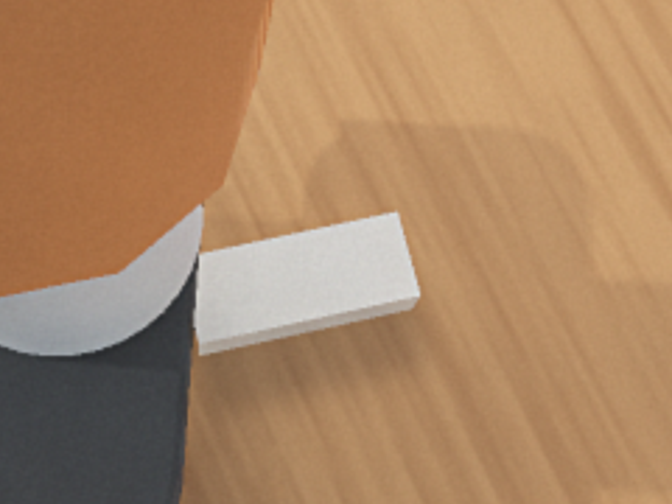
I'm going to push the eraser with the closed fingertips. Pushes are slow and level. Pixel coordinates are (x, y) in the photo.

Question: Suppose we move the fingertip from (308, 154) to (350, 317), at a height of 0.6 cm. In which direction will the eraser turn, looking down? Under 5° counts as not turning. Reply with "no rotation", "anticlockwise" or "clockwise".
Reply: clockwise
